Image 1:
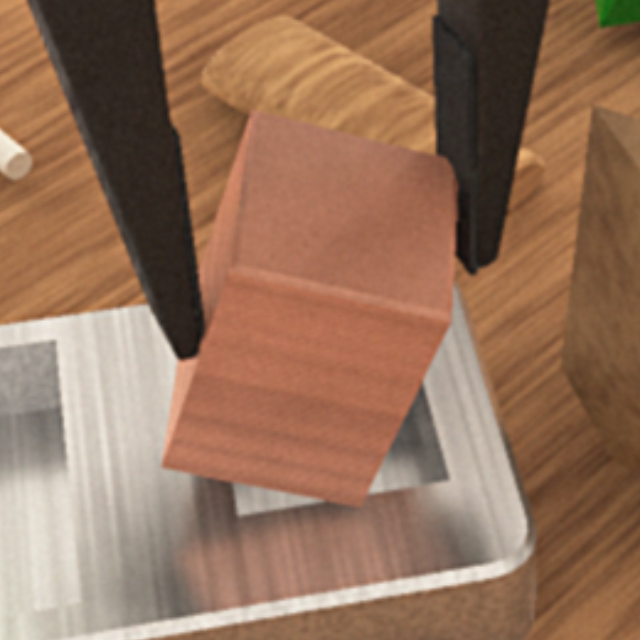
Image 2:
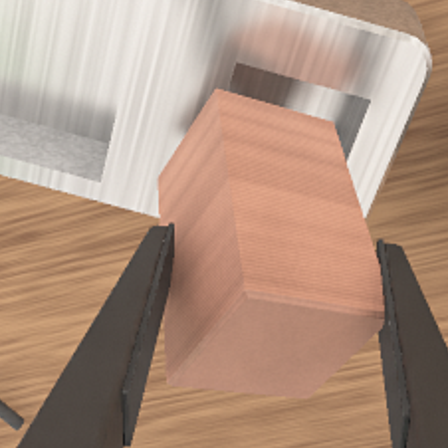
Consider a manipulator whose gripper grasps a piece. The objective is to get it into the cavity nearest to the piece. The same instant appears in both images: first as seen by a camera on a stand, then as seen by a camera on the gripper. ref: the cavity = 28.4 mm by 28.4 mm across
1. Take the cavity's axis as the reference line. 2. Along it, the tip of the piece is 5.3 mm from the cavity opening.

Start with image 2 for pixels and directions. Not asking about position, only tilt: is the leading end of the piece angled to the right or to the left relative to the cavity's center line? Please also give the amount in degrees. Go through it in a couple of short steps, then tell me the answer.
Leading end at (244, 147)
30 mm back along its center line: (268, 283)
If it were straight, that would be at (226, 255)
The difference has a component of 44.5 px to the right
At about 6.04 px/mm, that's 44.5 / 6.04 = 7.4 mm
Its rear end leans asin(7.4 / 30) = 14° that way, so its leading end points to the left
So: 14 deg left
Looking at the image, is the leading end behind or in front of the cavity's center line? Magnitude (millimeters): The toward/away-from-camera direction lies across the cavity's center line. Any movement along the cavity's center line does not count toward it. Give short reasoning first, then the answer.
Image 2: leading end at (244, 147), cavity at (284, 137)
Image 1: leading end at (269, 410), cavity at (328, 421)
Let g be the gap along the axis, d the offset away from image 2's camera, and s the offset to the right in image 2
s ≈ -7.9 mm
In image 2 it looks 2.6 mm out along the axis: 0.57 g + 0.82 d + 0.04 s = 2.6
In image 1 it looks 2.1 mm out along the axis: 0.68 g - 0.7 d + 0.2 s = 2.1
Solving: g = 5.3 mm, d = -0.1 mm
So: 0.1 mm in front
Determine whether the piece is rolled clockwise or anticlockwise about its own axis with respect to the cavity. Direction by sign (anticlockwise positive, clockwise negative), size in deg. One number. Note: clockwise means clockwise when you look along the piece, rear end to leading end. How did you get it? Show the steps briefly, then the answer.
Across its leading end, its midline runs from (188, 133) to (296, 160)
Matched to the cavity, that would run from (184, 142) to (301, 151)
So it's rolled about 13° clockwise
So: -13
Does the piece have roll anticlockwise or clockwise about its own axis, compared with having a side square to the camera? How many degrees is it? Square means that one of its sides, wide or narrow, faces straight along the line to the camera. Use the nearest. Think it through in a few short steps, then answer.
Across its leading end, its midline runs from (188, 133) to (296, 160)
Square to the camera, that would run from (183, 158) to (304, 135)
So it's rolled about 35° clockwise
So: 35 deg clockwise
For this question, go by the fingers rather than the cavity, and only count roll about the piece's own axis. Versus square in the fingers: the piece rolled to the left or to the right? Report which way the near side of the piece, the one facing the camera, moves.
right
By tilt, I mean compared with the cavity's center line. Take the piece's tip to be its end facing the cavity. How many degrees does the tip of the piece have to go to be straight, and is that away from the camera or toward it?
13°, away from the camera
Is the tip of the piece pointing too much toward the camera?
Yes
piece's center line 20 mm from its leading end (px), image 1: (306, 320)
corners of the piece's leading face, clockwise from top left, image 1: (189, 319), (365, 358), (353, 504), (166, 467)
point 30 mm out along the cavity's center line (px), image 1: (316, 260)
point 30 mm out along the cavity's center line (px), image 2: (276, 239)
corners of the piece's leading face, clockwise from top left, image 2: (217, 89), (327, 120), (267, 197), (162, 173)
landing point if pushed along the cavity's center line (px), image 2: (246, 132)
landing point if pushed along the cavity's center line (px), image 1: (272, 436)
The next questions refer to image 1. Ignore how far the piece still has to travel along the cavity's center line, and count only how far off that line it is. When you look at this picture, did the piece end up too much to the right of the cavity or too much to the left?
left
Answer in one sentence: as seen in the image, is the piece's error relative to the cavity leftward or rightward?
Its error is leftward.
